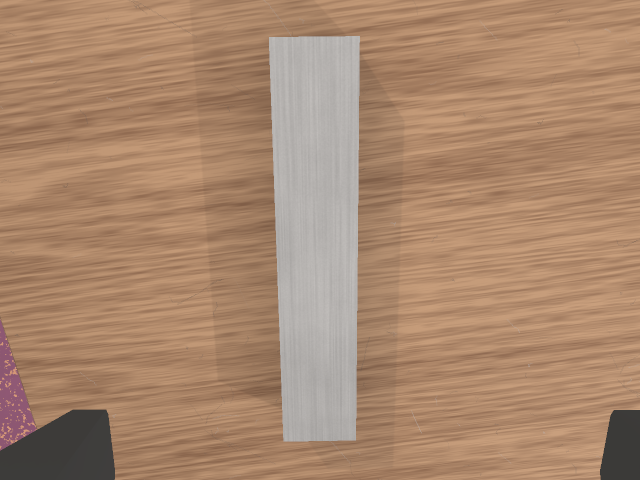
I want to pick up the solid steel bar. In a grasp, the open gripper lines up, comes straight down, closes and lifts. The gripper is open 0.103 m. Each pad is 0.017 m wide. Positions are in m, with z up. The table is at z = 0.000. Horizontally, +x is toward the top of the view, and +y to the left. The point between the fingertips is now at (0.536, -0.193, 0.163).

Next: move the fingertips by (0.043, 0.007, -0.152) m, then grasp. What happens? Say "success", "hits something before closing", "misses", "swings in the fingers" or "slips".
swings in the fingers

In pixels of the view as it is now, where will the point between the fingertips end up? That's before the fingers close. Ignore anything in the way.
(319, 159)

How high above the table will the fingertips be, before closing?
0.011 m

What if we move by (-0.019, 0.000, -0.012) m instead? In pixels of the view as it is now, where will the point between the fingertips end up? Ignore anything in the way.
(353, 475)

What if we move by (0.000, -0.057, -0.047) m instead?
(533, 339)

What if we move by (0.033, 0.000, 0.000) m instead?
(363, 296)
